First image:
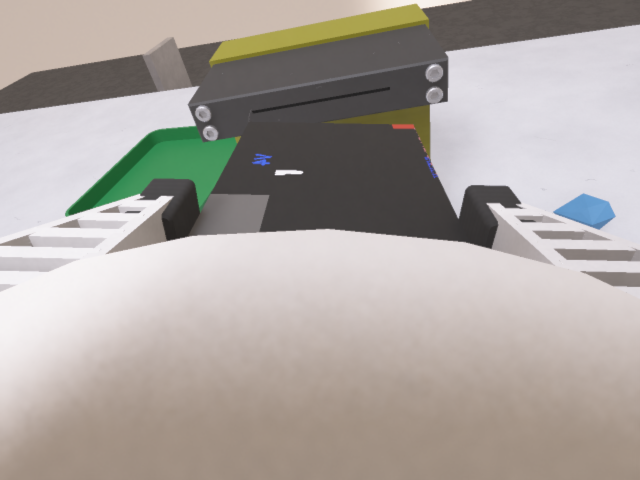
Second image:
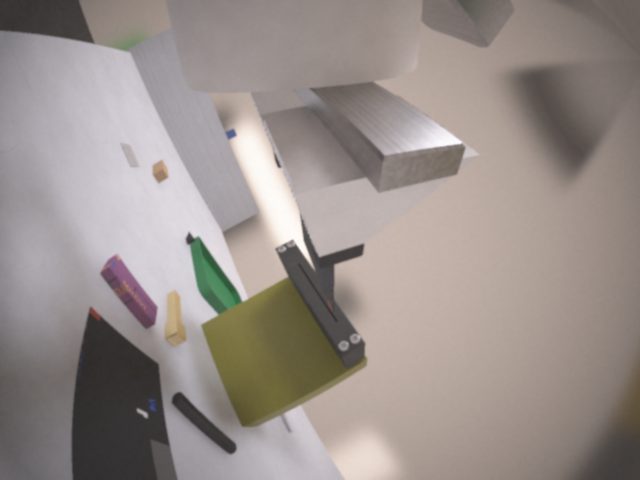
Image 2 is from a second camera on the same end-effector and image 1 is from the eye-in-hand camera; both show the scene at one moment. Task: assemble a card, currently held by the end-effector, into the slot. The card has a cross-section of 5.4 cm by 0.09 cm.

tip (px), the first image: (330, 124)
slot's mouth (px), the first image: (319, 100)
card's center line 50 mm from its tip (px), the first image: (329, 195)
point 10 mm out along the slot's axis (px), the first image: (319, 111)
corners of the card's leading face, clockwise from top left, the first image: (253, 121), (408, 124), (408, 127), (253, 124)
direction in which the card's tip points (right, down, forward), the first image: [0.03, -0.56, 0.83]
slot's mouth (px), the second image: (316, 291)
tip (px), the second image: (317, 273)
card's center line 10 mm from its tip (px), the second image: (316, 264)
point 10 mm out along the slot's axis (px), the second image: (314, 284)
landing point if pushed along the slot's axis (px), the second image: (323, 294)
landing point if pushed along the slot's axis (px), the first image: (330, 91)

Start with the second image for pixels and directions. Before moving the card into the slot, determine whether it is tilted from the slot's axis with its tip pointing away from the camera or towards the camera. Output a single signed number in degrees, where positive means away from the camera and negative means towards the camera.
-1

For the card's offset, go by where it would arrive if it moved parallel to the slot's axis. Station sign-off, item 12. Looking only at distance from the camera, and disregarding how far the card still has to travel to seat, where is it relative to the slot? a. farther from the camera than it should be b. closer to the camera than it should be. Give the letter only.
b

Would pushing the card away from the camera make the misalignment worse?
No

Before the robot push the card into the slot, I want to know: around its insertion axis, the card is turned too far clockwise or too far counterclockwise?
Too far clockwise

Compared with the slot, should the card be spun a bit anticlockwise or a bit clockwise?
anticlockwise

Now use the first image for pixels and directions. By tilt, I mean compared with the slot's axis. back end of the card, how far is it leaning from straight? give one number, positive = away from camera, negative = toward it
-6°

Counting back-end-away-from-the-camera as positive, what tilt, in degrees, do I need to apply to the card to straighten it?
6 degrees
